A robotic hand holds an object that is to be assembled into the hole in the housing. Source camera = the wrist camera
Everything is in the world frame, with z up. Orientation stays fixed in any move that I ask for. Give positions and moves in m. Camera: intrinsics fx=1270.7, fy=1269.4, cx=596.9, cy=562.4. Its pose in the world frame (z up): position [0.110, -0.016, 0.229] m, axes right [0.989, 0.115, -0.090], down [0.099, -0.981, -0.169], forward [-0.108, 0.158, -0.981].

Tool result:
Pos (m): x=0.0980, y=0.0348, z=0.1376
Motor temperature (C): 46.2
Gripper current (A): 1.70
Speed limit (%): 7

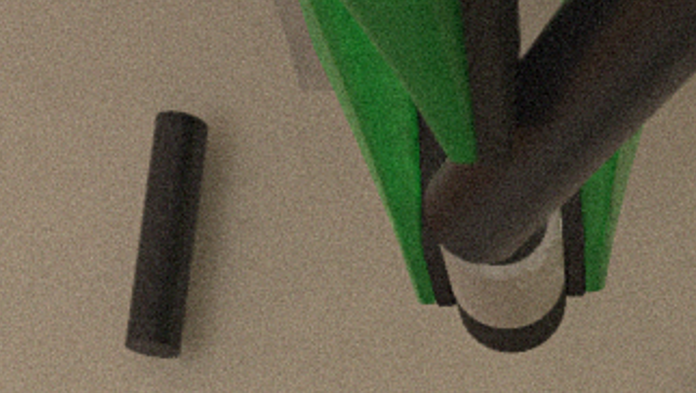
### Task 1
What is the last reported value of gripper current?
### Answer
1.70 A
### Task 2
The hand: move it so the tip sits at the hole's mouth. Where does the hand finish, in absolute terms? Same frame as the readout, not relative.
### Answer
x=0.0976, y=0.0394, z=0.1264
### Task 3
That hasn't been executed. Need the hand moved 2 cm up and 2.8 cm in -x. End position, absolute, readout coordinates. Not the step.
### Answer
x=0.0700, y=0.0348, z=0.1576
